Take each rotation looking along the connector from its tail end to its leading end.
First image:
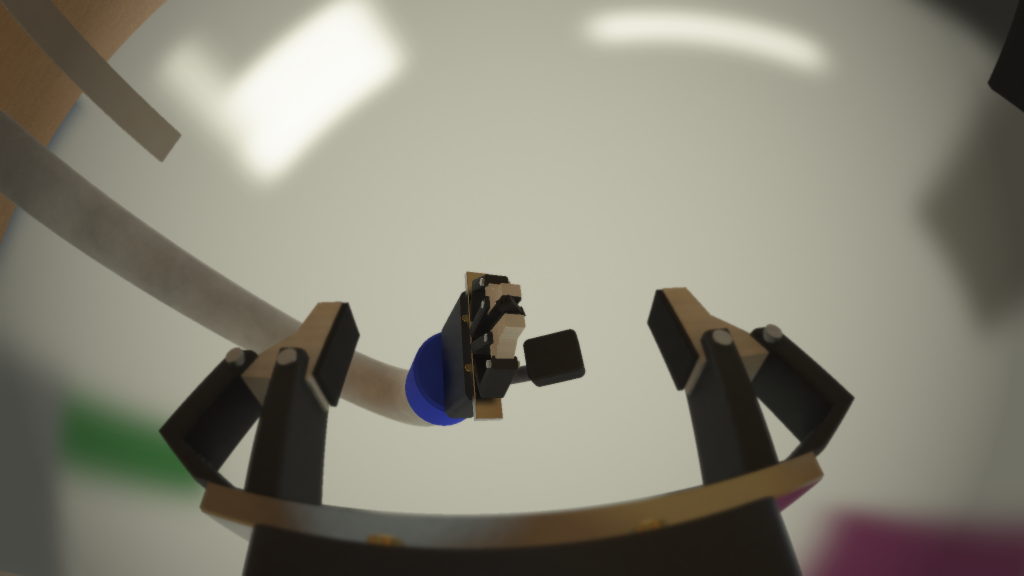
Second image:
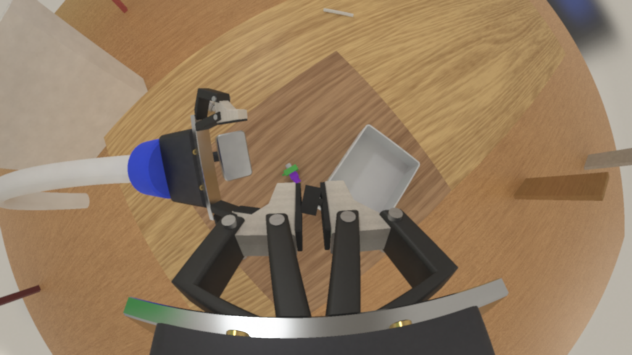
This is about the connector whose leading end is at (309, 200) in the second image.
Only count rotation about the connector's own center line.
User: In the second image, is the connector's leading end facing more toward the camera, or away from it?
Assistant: Away

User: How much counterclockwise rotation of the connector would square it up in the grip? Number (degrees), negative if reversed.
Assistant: 14.2
